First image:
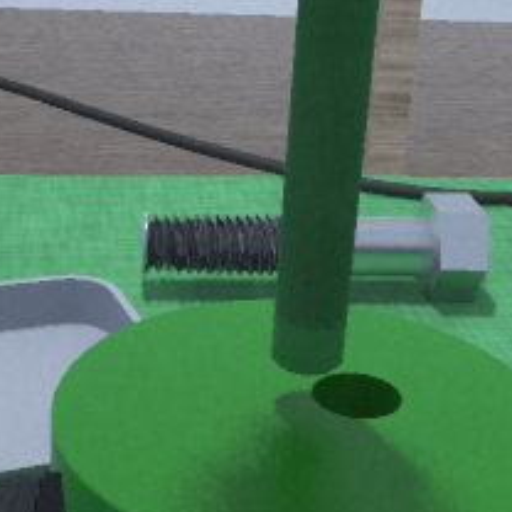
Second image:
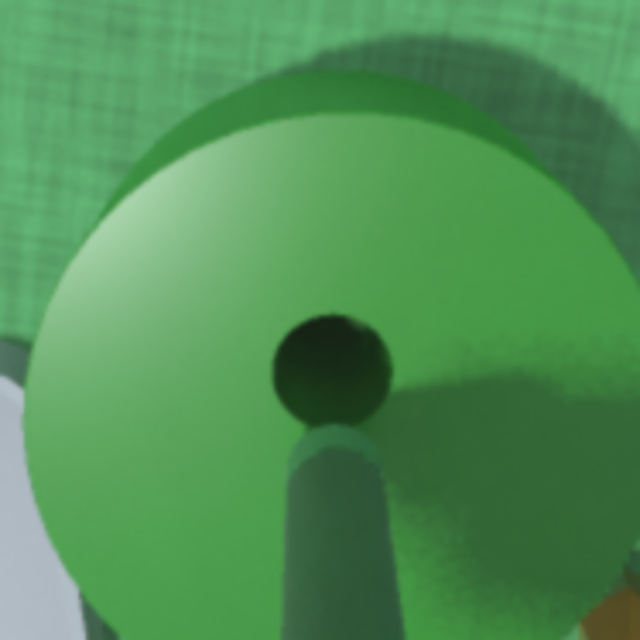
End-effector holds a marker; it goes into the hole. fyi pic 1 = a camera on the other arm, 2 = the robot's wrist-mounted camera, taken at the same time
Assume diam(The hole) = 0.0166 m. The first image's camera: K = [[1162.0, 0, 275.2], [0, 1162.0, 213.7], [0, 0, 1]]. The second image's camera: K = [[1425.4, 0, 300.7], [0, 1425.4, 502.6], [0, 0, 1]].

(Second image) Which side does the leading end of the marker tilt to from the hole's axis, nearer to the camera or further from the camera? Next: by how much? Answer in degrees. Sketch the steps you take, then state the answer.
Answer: Leading end at (334, 467)
30 mm back along its center line: (339, 562)
If it were straight, that would be at (339, 562)
The difference has a component of 0.5 px further from the camera
At about 7.92 px/mm, that's 0.5 / 7.92 = 0.1 mm
Its tail end leans asin(0.1 / 30) = 0° that way
So: 0 degrees

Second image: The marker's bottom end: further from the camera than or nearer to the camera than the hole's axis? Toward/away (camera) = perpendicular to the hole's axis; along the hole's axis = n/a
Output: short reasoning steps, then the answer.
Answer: The second image: leading end at (334, 467), hole at (332, 373)
The first image: leading end at (306, 360), hole at (356, 395)
Let g be the gap along the axis, d the offset away from the second image's camera, and s the offset to the right in the second image
s ≈ -0.5 mm
In the second image it looks 12.6 mm out along the axis: 0.3 g + 0.95 d = 12.6
In the first image it looks 4.8 mm out along the axis: 0.87 g - 0.24 d - 0.42 s = 4.8
Solving: g = 8.2 mm, d = 10.7 mm
So: further
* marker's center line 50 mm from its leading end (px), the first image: (331, 83)
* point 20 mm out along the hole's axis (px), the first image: (367, 294)
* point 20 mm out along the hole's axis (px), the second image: (335, 421)
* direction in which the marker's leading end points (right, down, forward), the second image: [0.00, -0.39, 0.92]
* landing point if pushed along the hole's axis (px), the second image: (332, 445)
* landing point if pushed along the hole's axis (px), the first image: (302, 401)
